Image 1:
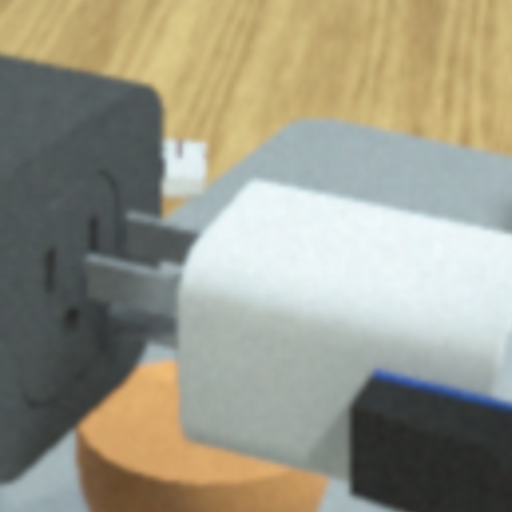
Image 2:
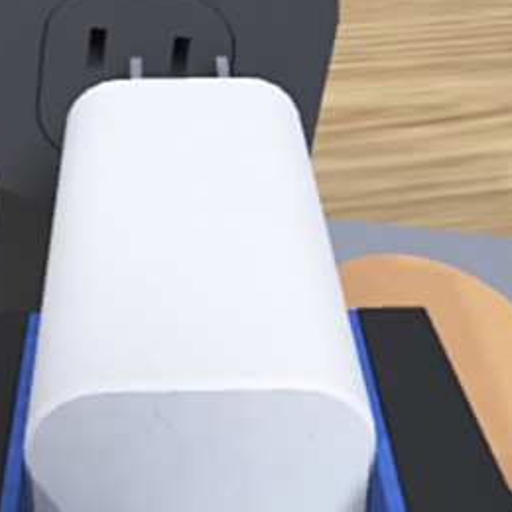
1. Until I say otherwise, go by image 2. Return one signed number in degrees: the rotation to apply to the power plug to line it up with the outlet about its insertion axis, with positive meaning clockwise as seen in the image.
8

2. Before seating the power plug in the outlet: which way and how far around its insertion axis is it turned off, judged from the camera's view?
counterclockwise 8°

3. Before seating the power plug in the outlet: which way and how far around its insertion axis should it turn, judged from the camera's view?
clockwise 8°

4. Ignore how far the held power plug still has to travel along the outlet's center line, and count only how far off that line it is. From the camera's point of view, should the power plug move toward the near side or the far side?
Toward the near side.

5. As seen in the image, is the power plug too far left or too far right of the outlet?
Too far right

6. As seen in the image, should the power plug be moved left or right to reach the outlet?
Left

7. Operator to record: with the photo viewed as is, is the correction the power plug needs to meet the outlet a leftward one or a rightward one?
Leftward
